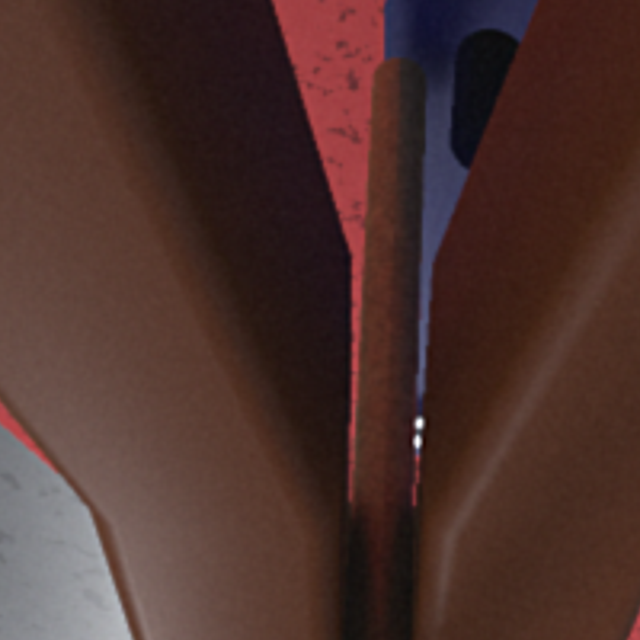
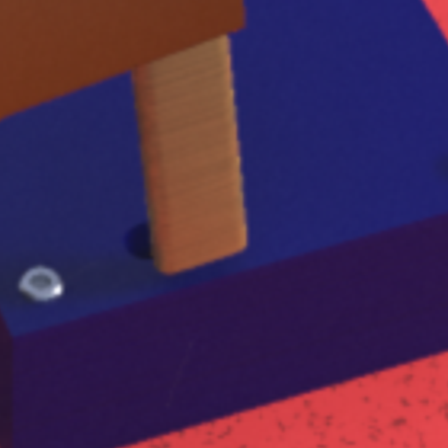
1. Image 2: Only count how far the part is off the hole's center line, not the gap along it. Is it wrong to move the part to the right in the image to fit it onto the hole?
Yes

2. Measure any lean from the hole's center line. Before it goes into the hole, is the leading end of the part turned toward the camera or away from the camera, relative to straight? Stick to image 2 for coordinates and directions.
toward

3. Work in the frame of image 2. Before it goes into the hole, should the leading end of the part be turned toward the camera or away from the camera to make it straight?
away

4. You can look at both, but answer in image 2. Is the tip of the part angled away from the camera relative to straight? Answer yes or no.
no

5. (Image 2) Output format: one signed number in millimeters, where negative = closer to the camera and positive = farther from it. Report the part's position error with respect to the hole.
-5.6

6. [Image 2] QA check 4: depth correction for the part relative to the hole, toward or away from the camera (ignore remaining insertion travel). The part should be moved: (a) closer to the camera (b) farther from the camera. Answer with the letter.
b

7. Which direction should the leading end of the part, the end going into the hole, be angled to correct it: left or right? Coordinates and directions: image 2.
left

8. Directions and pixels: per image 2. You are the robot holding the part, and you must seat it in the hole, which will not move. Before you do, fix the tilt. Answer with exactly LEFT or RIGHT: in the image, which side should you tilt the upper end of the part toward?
RIGHT

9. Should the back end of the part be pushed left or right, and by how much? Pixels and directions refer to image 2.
Right, 7.1°
